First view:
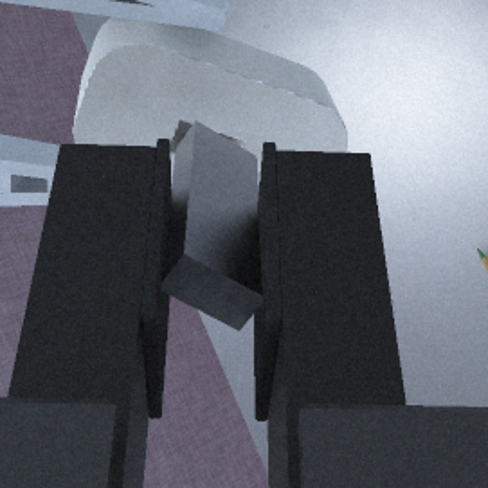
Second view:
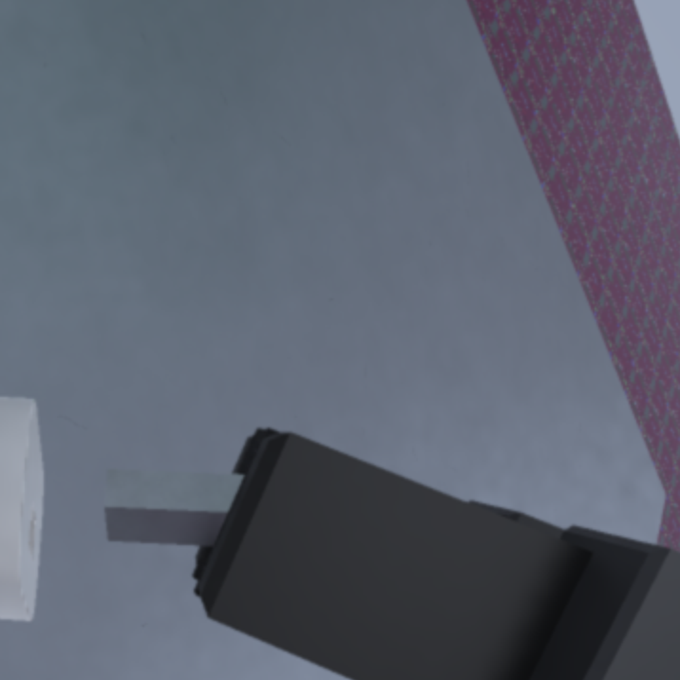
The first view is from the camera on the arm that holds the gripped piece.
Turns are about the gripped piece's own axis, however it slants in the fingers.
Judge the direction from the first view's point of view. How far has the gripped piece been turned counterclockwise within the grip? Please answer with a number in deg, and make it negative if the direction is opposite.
-31
